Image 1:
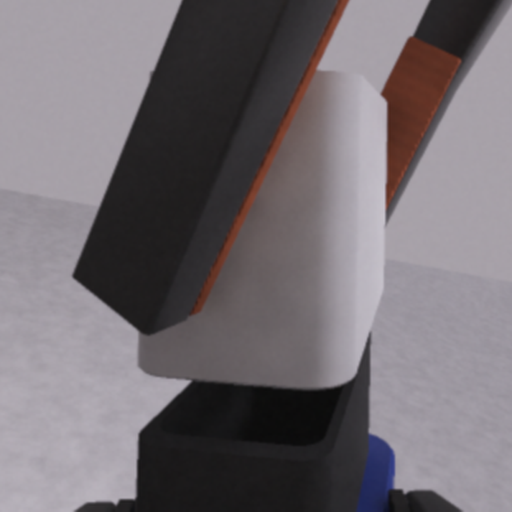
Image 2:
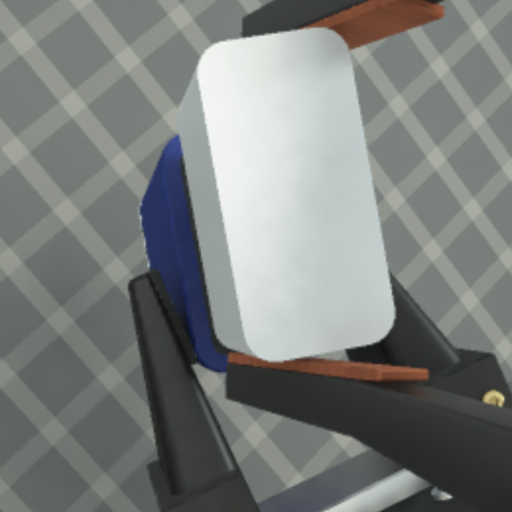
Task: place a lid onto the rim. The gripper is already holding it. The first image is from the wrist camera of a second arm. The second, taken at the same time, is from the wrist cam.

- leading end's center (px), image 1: (287, 317)
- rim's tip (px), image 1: (281, 370)
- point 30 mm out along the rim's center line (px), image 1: (288, 130)
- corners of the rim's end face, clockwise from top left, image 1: (126, 443), (255, 318), (372, 326), (328, 463)
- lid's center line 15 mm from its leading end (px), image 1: (290, 203)
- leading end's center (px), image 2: (256, 216)
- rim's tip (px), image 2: (256, 239)
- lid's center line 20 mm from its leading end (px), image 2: (281, 202)
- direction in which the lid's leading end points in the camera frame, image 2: [-0.09, -0.01, 1.00]
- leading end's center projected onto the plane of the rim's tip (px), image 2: (251, 219)
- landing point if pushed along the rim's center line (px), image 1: (286, 359)
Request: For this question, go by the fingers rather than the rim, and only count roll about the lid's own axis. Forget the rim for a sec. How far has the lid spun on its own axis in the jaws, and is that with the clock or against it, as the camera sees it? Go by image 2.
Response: 13 degrees against the clock
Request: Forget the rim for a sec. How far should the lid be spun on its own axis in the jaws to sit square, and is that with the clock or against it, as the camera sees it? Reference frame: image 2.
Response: 13 degrees with the clock
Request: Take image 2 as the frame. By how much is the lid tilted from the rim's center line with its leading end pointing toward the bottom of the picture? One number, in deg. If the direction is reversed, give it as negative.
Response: 0
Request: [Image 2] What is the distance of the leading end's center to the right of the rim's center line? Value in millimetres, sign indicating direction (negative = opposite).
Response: -1.0
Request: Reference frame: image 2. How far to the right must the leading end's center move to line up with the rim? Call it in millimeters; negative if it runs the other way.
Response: 1.0
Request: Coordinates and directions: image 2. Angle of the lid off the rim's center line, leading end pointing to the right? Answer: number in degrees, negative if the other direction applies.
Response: 0
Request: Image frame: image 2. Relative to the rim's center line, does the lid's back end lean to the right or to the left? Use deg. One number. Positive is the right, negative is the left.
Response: 0
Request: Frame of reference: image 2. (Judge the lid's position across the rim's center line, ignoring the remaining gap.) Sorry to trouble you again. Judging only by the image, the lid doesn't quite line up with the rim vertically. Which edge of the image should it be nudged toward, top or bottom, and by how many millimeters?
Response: Bottom, 3.8 mm
